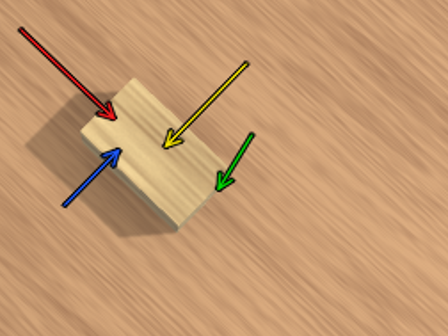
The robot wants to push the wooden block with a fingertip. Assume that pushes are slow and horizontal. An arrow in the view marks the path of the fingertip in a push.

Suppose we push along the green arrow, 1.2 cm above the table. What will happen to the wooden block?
It slides, and turns clockwise by about 30° (seen from above).

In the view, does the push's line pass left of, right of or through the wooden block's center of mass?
Right of it

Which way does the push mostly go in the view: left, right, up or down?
down

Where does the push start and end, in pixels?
From (251, 135) to (218, 188)
